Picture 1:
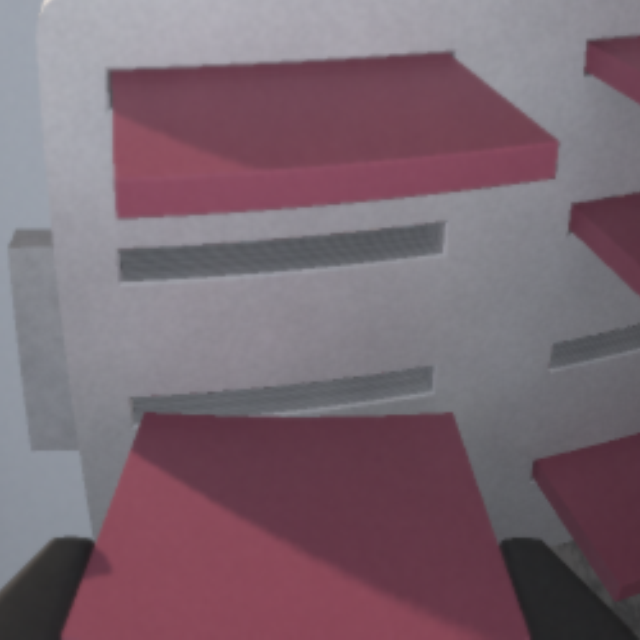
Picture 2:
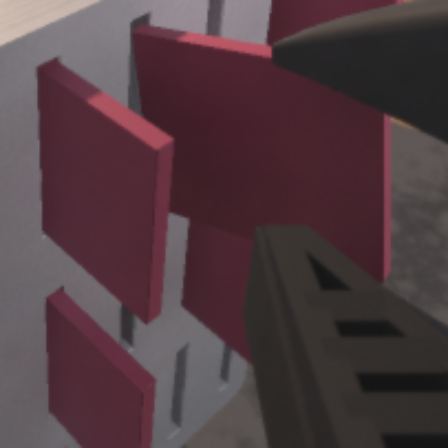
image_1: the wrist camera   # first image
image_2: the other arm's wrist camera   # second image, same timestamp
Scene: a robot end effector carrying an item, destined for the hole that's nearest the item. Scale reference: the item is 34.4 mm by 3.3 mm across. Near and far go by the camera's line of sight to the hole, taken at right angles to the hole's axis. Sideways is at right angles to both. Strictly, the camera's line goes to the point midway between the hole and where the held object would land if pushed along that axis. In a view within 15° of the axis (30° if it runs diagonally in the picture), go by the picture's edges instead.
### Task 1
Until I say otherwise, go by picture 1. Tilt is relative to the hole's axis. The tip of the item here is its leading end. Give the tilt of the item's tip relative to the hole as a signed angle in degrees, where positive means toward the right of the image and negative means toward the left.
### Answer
+8.4°

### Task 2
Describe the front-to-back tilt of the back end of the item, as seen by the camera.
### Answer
Leaning toward the camera

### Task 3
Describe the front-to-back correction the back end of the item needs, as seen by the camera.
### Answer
Leaning away from the camera

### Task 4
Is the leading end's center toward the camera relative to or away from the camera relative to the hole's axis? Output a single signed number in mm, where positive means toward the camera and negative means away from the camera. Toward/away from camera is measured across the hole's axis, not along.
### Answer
-1

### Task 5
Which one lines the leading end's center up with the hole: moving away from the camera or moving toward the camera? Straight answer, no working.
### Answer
toward
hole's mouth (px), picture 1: (287, 400)
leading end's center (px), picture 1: (298, 428)
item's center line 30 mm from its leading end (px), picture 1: (296, 586)
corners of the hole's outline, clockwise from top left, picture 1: (132, 399), (434, 367), (432, 392), (135, 425)
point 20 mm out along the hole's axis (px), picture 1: (326, 517)
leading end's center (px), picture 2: (147, 119)
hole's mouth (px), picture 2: (137, 103)
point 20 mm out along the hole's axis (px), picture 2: (225, 161)
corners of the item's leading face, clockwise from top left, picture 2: (130, 31), (141, 23), (162, 197), (152, 207)
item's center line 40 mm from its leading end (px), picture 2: (381, 179)
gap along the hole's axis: 4 mm
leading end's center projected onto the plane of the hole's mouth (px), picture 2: (131, 108)
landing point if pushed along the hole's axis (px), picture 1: (291, 408)

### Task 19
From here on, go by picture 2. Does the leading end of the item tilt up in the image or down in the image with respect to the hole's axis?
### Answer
down

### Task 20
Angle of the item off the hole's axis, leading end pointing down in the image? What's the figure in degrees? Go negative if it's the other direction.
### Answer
16.4
